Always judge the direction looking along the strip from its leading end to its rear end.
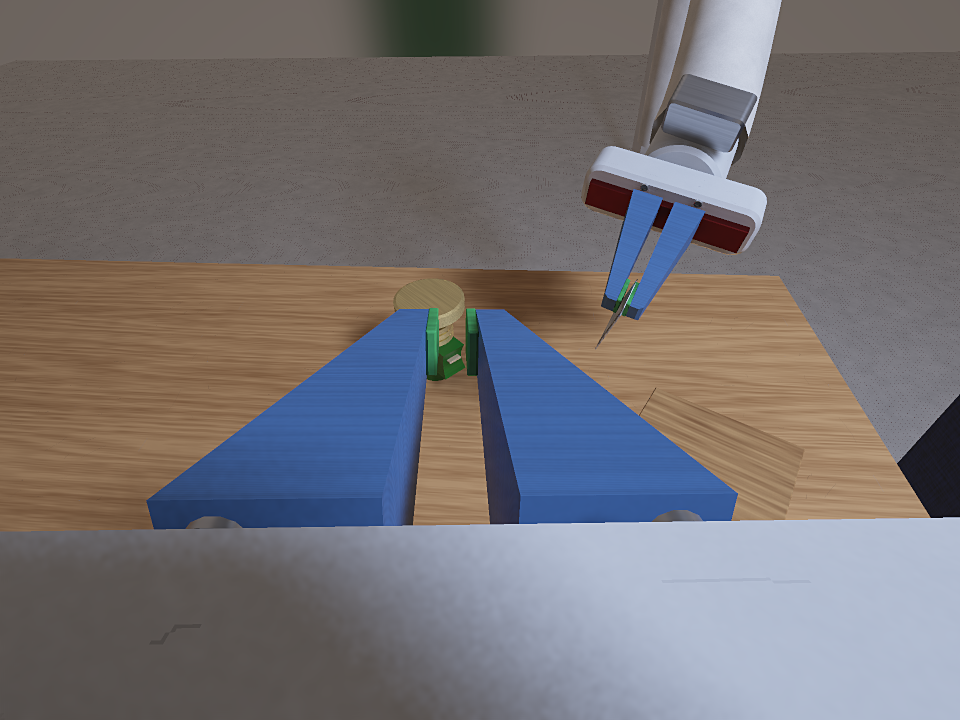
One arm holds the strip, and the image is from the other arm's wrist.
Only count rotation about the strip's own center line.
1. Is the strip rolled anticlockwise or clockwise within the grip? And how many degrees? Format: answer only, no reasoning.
13° clockwise
